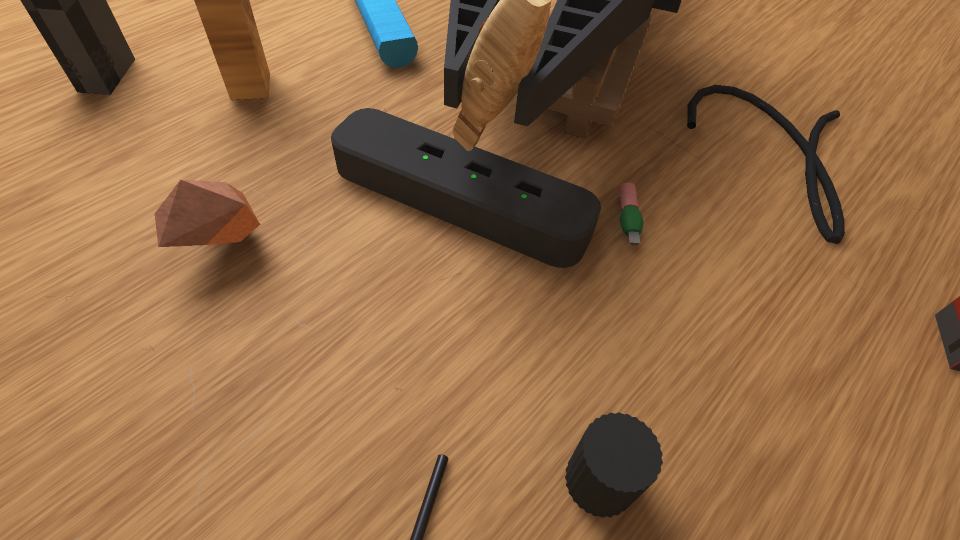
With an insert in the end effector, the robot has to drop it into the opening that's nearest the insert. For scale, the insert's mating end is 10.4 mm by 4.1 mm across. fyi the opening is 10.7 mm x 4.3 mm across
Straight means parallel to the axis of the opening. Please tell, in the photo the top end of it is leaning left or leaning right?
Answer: right
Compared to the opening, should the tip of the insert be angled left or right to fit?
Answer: Right.
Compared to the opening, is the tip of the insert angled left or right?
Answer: Left.
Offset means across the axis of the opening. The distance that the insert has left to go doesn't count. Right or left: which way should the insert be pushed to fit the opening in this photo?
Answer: It should be pushed to the right.
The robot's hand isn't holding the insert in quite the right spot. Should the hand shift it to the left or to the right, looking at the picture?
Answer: It should shift it to the right.
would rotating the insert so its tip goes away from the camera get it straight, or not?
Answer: no
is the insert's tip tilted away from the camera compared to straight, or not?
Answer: yes
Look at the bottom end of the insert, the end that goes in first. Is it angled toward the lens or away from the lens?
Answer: away
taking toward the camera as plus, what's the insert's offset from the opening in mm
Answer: +1.7 mm
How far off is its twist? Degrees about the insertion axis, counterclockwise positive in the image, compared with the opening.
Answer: -15
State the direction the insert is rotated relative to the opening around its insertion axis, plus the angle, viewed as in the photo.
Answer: clockwise, 15°
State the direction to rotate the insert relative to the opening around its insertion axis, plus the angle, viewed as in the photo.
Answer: counterclockwise, 15°
